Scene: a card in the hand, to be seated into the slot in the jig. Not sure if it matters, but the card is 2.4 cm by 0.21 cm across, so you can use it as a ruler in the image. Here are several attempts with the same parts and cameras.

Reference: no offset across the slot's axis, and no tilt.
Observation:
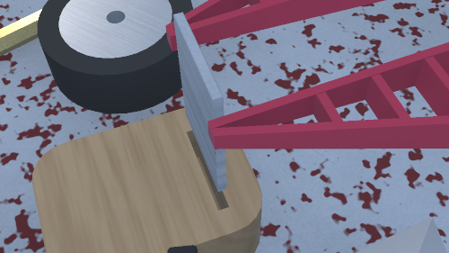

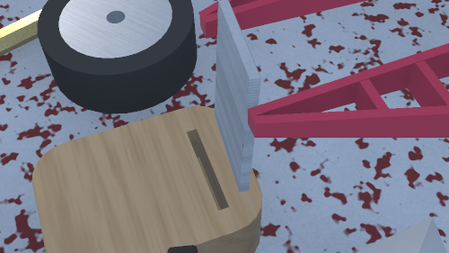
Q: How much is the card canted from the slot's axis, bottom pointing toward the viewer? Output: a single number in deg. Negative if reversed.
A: 7

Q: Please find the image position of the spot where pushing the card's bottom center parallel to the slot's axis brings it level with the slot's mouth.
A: (231, 178)

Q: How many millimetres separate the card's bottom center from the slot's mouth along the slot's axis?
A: 11.5 mm

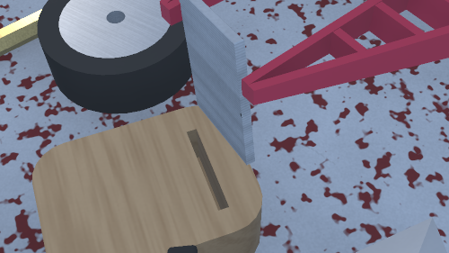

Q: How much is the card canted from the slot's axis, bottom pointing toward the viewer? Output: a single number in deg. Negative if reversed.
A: 9

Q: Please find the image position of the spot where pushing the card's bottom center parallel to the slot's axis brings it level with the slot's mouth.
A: (225, 161)

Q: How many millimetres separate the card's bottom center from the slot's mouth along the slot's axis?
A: 12.0 mm

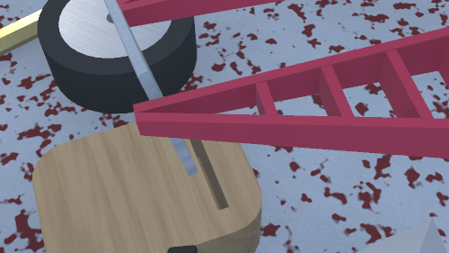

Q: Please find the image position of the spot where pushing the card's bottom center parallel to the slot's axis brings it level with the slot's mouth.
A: (182, 176)

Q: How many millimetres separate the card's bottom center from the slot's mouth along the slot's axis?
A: 17.2 mm

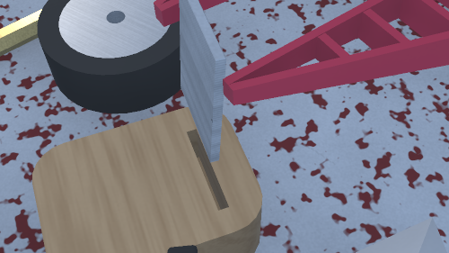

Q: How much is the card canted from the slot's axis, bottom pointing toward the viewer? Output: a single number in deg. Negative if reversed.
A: 1

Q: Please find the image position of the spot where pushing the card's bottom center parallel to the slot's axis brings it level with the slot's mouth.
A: (201, 147)

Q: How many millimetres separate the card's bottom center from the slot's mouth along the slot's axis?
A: 10.3 mm

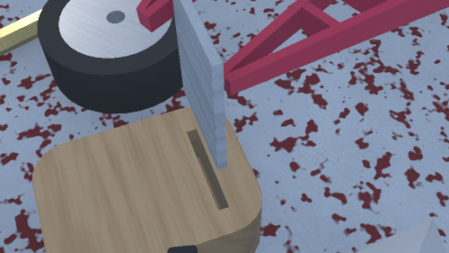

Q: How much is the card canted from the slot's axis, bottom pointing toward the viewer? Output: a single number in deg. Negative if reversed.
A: 0

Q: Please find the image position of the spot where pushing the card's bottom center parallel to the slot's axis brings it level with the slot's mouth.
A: (207, 167)

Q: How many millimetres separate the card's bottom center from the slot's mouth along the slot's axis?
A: 16.0 mm

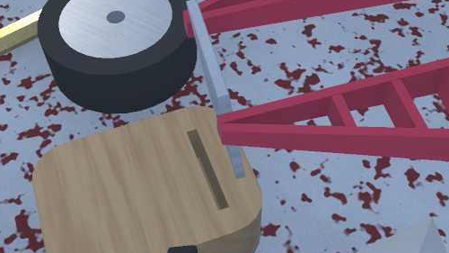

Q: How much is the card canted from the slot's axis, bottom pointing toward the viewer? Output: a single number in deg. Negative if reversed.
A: -5

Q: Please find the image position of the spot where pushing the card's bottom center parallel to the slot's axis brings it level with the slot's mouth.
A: (227, 162)

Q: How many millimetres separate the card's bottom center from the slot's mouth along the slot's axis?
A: 11.7 mm

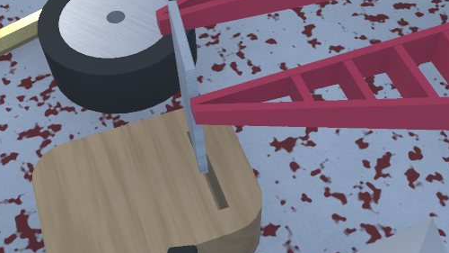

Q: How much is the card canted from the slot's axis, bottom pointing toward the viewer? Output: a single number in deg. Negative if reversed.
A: 6

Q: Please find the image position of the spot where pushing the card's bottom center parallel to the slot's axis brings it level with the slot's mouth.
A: (195, 145)

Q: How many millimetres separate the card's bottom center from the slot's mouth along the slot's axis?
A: 3.4 mm
